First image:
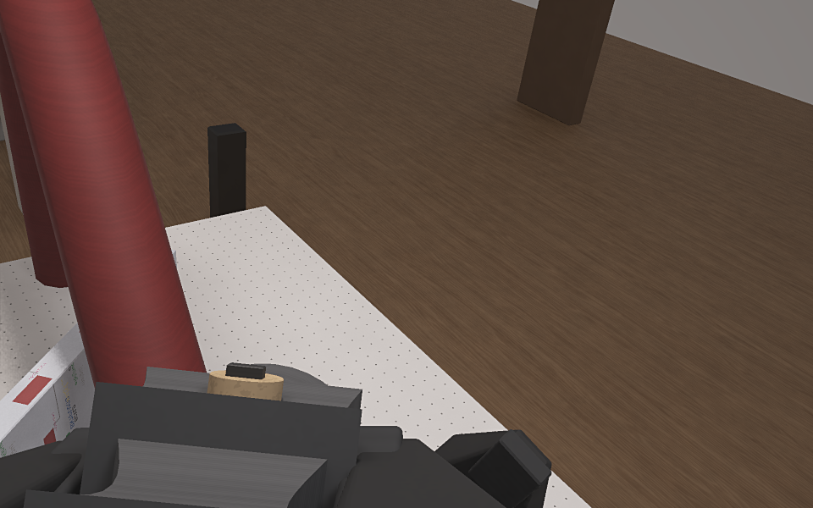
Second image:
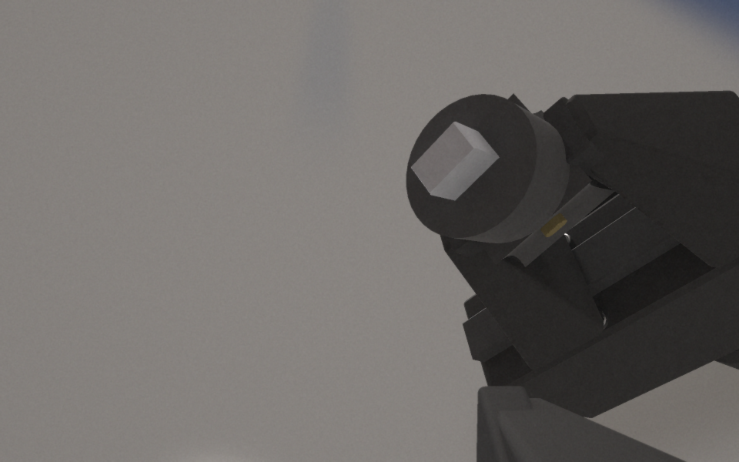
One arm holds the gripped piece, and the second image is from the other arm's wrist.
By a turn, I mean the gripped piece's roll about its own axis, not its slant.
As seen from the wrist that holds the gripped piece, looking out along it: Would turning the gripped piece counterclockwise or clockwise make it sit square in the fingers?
Counterclockwise
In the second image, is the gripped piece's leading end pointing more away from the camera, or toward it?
Toward
